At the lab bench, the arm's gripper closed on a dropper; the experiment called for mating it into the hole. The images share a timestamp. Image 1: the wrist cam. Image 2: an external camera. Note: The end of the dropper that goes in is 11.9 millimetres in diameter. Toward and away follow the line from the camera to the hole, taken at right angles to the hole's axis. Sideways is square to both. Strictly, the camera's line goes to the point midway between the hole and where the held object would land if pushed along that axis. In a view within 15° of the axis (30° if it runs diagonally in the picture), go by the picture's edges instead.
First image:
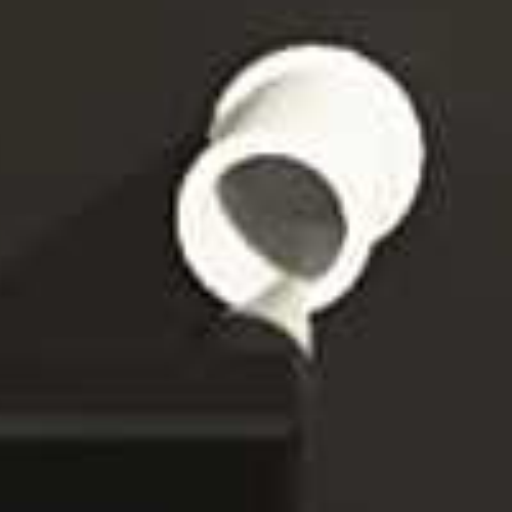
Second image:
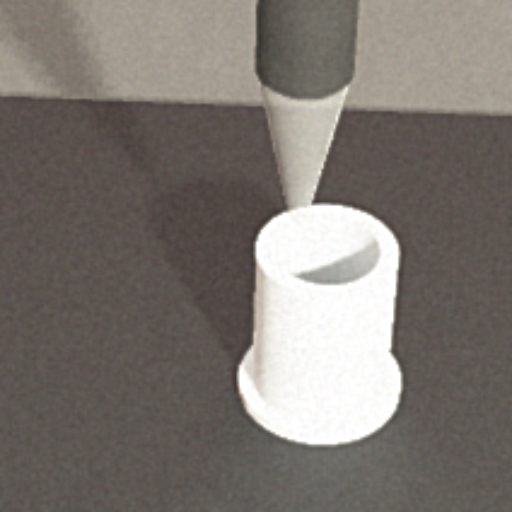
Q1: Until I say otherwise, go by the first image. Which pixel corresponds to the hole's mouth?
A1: (273, 223)
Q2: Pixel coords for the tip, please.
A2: (293, 286)
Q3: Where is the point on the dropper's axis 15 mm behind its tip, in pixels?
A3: (264, 342)
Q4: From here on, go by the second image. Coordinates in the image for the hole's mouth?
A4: (327, 250)
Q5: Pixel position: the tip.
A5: (297, 216)
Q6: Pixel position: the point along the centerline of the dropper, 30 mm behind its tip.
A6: (306, 31)
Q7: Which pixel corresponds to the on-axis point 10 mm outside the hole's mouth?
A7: (330, 194)
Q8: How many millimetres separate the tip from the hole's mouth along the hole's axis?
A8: 7.7 mm
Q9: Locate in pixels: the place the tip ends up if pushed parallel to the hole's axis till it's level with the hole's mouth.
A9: (295, 260)
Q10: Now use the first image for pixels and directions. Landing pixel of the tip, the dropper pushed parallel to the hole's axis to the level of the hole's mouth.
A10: (306, 260)
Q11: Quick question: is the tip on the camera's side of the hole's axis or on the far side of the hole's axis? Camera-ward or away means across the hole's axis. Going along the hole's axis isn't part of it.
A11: Far side
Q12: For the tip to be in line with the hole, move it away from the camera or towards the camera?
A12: Towards
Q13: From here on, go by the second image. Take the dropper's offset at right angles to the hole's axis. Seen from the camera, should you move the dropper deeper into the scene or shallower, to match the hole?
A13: Deeper
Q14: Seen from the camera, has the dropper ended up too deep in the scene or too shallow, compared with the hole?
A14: Too shallow
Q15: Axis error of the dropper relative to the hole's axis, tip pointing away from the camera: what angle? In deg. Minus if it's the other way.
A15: 0.0
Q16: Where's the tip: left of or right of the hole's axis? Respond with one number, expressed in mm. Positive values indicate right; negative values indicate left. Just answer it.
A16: -4.3
